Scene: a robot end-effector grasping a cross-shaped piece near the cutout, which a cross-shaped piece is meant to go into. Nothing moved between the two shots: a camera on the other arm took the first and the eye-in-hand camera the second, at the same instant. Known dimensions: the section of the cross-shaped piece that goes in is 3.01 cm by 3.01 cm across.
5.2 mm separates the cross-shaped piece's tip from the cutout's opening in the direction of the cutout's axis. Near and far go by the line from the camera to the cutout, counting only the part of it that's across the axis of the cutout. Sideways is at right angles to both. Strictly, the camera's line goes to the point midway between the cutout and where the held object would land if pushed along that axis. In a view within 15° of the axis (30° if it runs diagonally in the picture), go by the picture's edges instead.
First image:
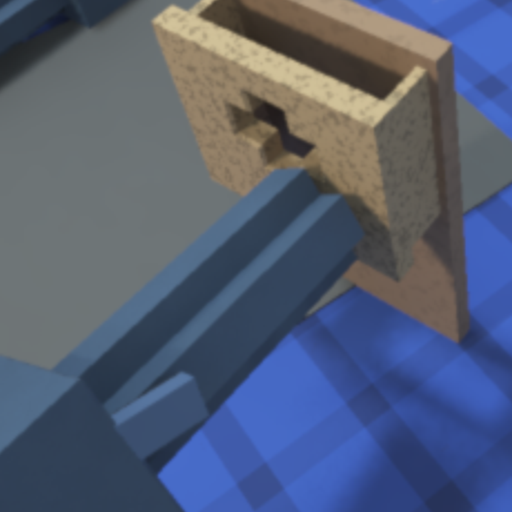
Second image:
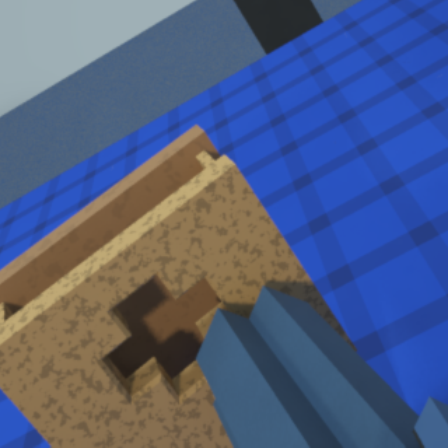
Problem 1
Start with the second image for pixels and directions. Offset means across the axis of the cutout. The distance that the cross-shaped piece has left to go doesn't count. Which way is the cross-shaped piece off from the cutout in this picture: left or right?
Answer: right
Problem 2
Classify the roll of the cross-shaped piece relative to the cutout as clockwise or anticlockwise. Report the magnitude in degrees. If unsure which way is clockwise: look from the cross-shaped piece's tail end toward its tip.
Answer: Anticlockwise, 31°
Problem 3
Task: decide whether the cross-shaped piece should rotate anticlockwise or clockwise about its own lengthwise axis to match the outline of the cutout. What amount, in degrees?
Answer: Clockwise, 31°
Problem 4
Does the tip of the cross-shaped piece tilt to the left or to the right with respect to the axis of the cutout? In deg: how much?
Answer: 0°
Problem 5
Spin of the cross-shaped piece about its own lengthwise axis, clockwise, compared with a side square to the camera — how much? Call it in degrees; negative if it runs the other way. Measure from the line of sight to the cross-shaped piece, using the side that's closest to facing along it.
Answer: -31
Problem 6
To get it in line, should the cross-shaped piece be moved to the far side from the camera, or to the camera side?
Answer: To the camera side, 13.8 mm.
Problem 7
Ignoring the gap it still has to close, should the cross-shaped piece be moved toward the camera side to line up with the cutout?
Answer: Yes
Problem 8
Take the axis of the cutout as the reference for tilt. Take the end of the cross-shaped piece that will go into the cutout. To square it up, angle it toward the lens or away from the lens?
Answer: Toward the lens
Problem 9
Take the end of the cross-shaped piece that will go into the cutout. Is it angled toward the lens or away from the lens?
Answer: Away from the lens
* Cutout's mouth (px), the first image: (273, 140)
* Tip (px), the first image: (316, 214)
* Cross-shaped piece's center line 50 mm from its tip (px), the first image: (182, 346)
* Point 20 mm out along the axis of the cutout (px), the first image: (222, 191)
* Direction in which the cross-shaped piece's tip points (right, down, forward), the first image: [0.56, -0.56, 0.61]
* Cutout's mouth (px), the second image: (169, 339)
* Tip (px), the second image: (261, 352)
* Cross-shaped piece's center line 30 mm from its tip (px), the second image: (313, 428)
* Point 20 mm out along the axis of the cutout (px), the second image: (194, 393)
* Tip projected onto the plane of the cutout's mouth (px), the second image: (252, 340)
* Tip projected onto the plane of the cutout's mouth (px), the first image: (328, 201)
